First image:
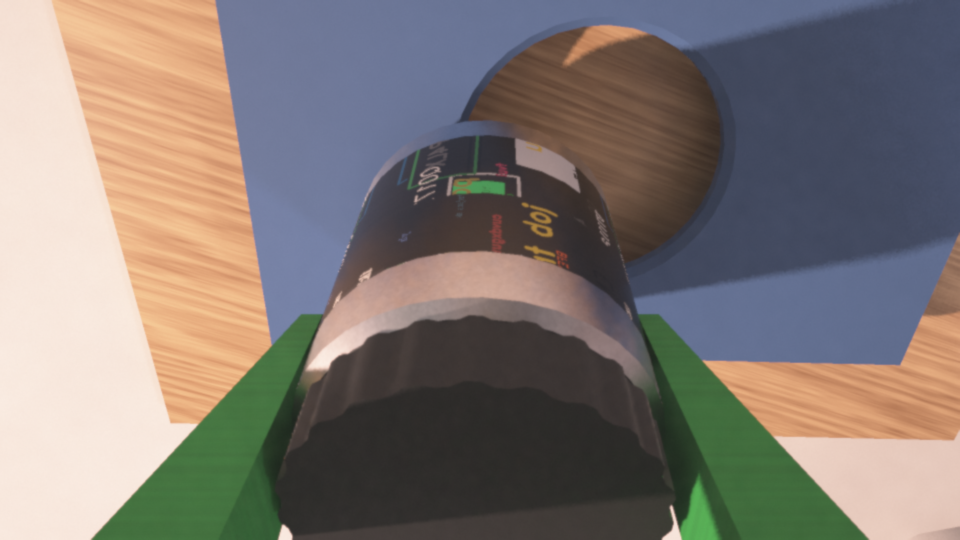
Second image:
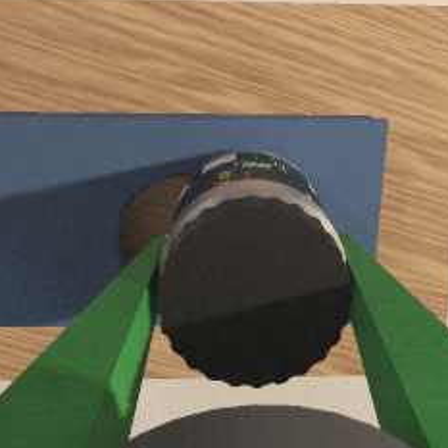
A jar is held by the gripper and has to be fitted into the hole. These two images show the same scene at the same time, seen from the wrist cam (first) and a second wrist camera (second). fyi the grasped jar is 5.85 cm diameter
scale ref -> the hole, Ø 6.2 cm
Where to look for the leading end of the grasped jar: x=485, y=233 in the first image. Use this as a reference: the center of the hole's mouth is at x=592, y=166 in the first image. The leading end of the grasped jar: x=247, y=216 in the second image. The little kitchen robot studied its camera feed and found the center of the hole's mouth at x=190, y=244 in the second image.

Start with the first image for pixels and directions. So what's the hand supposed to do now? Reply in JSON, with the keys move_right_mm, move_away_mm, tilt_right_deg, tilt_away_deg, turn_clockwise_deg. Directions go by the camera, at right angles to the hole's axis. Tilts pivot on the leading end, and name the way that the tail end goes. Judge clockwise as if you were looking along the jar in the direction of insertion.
{"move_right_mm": 27.8, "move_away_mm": -8.9, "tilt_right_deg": 3, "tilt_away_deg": -5, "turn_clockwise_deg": 0}
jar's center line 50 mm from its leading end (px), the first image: x=479, y=385
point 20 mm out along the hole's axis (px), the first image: x=607, y=200
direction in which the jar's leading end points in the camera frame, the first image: [0.03, -0.58, 0.82]
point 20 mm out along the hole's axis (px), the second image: x=185, y=266
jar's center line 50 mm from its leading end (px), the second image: x=252, y=264
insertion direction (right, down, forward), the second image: [-0.05, -0.33, 0.94]
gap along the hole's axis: 5.4 mm
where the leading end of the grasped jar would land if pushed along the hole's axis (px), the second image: x=247, y=211
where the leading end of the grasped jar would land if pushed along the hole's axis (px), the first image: x=485, y=224

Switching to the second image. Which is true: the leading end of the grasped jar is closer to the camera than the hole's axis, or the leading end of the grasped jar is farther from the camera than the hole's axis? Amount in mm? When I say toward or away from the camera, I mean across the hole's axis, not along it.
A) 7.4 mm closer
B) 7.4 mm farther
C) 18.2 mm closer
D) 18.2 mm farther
C

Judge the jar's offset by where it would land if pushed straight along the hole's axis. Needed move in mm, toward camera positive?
-18.2 mm

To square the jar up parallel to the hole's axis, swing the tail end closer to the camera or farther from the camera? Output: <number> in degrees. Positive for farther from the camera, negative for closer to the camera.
6

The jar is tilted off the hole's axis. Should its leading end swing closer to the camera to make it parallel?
yes
